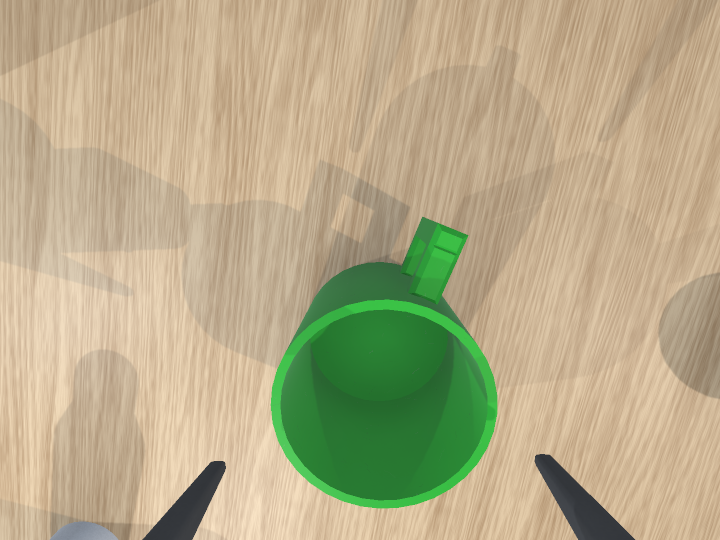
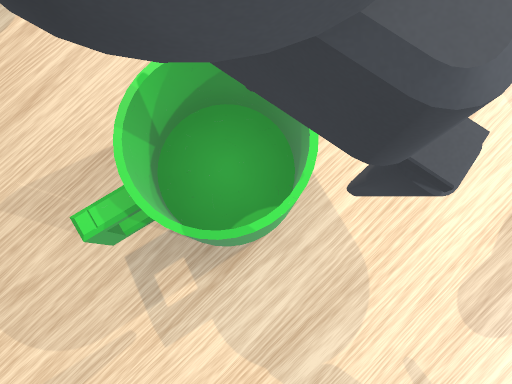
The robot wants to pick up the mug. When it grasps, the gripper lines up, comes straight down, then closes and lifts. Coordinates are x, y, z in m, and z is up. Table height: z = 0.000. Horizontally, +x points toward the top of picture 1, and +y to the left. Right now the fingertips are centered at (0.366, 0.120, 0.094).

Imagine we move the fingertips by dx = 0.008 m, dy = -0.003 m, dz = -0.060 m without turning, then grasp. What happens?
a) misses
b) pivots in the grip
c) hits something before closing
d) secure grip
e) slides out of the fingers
d

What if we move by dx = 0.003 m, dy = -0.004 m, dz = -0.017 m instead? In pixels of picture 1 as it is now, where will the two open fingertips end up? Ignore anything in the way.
(252, 429) and (528, 423)

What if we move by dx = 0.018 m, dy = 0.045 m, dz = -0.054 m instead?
(165, 350) and (386, 344)

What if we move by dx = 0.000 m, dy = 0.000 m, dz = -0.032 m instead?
(253, 412) and (502, 406)

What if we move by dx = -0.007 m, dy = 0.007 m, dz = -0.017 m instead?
(224, 451) and (496, 446)
